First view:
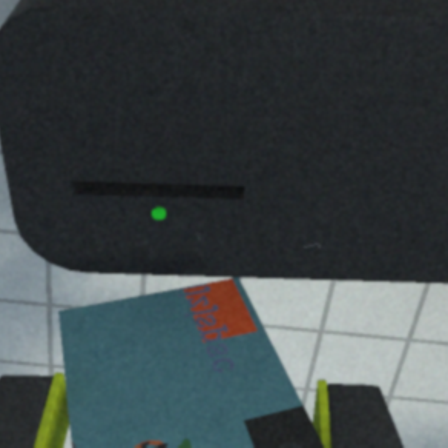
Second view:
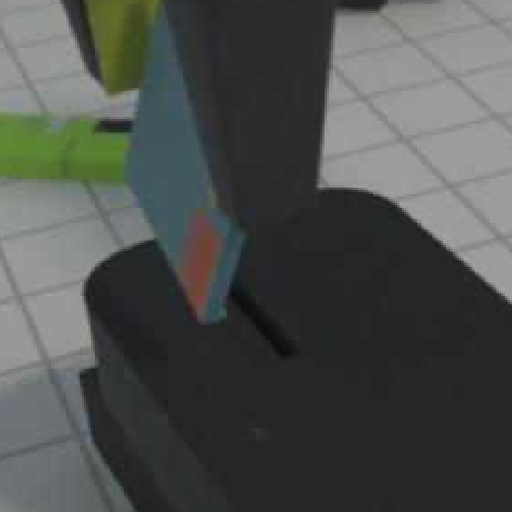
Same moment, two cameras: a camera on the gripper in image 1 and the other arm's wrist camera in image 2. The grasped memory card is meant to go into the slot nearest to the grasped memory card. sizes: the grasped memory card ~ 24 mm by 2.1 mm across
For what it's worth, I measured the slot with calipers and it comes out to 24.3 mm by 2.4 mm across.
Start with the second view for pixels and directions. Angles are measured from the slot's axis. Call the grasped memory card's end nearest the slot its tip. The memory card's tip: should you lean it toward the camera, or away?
toward
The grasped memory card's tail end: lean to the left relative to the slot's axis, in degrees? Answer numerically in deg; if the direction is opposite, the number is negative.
-17
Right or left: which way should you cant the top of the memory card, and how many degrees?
Left, 17 degrees
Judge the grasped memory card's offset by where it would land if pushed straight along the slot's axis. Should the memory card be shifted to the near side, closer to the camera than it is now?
No
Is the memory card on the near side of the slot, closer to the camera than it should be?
Yes
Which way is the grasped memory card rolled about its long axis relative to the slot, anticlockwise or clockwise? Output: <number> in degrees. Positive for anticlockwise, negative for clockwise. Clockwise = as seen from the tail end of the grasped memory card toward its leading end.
0
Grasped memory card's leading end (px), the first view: (151, 299)
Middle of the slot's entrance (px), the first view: (158, 190)
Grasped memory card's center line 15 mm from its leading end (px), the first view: (174, 375)
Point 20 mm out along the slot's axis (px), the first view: (135, 299)
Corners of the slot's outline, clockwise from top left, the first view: (70, 180), (244, 186), (244, 199), (72, 194)
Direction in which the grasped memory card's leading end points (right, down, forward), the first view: [-0.31, -0.31, 0.90]
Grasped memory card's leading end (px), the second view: (169, 246)
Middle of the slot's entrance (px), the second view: (247, 305)
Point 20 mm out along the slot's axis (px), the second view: (232, 157)
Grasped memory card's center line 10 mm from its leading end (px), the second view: (185, 180)
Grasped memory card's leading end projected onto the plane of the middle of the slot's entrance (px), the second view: (181, 329)
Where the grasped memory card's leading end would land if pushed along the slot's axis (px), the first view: (162, 238)
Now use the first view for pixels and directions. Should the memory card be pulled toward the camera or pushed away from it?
pulled
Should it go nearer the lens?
Yes
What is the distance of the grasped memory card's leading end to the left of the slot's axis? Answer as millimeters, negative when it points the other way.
-2.0
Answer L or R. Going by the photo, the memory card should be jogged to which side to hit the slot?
L
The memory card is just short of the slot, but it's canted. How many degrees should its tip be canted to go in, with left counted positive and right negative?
-16°
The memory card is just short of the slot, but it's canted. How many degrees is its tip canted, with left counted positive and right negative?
+16°
